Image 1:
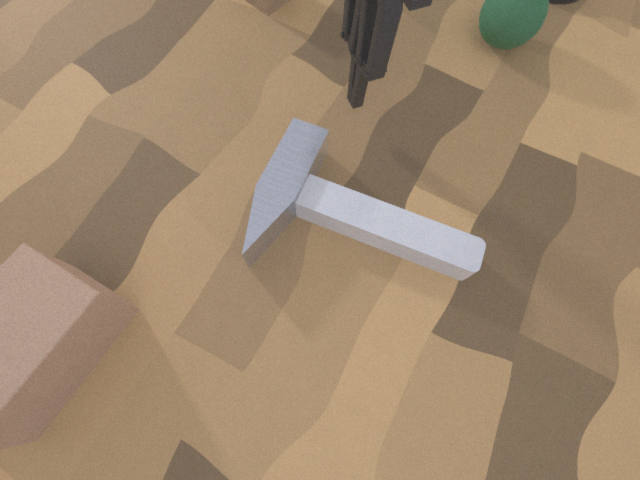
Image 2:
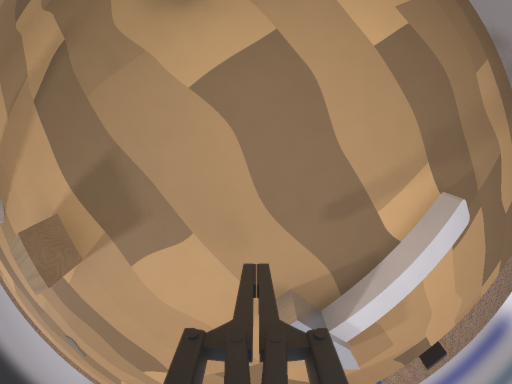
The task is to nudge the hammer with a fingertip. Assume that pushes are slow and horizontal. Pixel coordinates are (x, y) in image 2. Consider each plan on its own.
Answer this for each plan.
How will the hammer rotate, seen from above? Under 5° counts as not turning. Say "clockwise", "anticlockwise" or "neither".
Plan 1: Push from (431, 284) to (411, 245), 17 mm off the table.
anticlockwise
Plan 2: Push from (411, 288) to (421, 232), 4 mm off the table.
anticlockwise
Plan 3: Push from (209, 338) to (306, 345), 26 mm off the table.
clockwise
